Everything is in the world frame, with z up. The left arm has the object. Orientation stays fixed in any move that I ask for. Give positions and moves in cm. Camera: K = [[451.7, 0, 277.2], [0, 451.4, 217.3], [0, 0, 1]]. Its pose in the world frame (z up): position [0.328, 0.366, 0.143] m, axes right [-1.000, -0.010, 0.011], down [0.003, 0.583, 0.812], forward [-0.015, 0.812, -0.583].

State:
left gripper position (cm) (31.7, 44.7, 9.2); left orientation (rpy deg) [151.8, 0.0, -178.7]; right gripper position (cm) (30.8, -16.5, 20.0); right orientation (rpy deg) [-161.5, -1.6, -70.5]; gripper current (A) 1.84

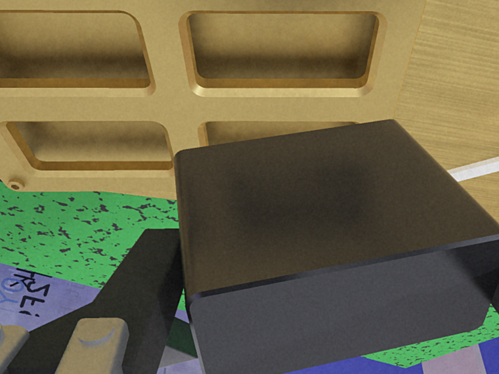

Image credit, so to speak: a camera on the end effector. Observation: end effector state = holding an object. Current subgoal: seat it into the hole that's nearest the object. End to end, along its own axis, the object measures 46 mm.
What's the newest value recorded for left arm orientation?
[151.8, 0.0, -178.7]
